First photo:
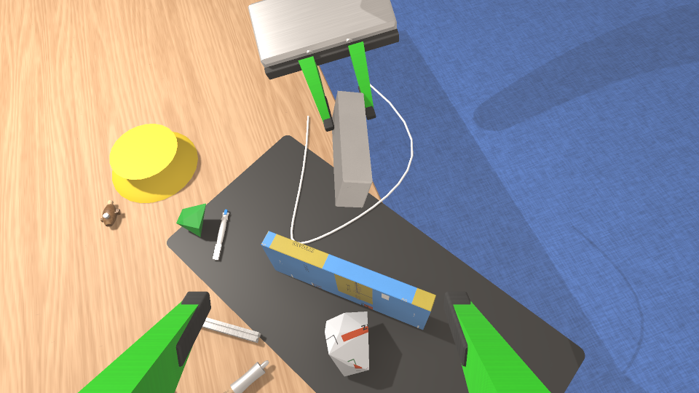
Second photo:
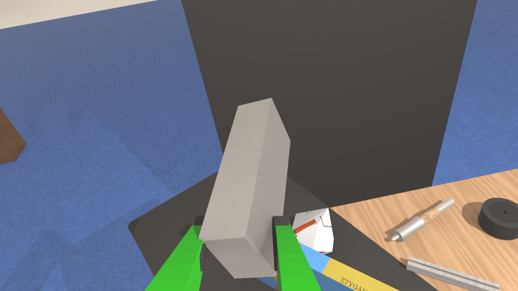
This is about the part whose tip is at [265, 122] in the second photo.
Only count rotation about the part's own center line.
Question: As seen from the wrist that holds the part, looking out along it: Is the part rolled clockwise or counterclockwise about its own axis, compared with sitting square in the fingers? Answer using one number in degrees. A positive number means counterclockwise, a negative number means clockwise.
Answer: 22
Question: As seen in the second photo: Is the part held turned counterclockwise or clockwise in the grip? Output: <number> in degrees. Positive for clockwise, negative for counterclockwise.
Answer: -22
